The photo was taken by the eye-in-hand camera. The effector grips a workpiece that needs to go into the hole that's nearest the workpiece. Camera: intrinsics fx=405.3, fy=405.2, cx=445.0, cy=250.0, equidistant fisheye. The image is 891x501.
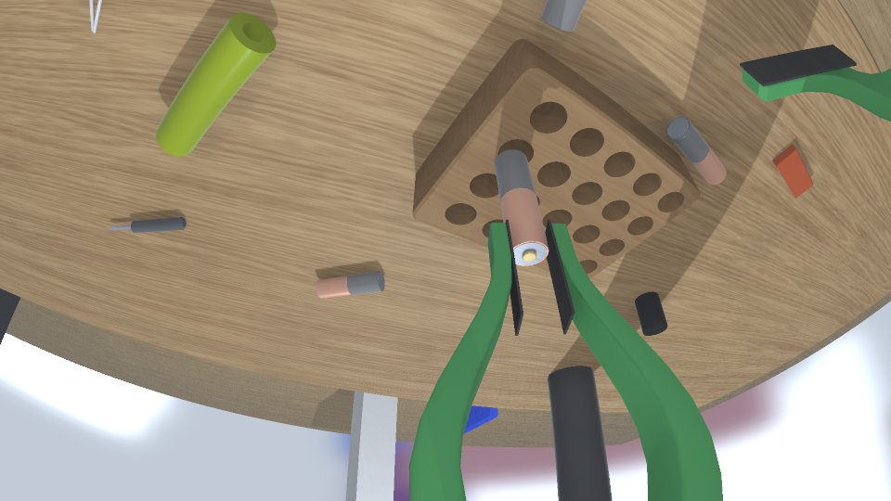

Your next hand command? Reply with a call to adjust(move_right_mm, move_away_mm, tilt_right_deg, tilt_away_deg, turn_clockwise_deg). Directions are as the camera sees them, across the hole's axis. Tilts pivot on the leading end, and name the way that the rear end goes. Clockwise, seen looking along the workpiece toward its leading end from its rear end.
adjust(2.9, -3.8, -1, 0, 0)
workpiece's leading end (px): [510, 162]
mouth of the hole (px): [515, 153]
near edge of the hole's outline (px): [513, 139]
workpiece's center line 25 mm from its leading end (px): [519, 203]
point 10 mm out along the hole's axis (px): [519, 169]
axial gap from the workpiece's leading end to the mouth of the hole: 0 mm
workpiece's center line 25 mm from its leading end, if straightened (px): [517, 203]
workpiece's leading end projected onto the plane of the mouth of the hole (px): [510, 161]
